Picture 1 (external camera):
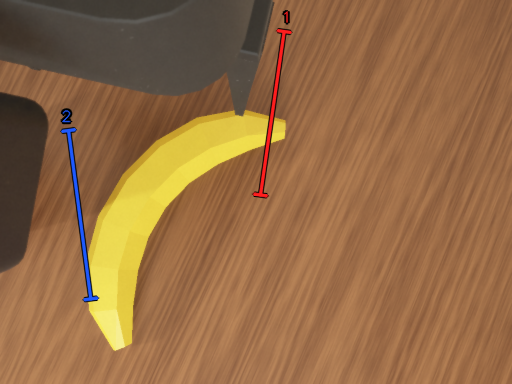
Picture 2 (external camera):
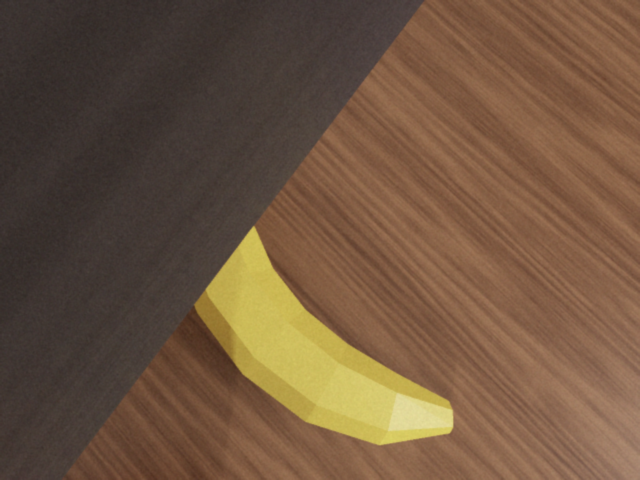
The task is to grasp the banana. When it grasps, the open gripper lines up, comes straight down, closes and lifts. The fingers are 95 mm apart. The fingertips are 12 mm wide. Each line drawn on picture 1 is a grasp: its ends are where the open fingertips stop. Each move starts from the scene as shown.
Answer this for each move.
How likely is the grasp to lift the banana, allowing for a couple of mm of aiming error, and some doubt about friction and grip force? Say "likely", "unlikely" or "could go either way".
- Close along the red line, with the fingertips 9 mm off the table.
unlikely
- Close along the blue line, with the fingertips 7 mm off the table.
unlikely
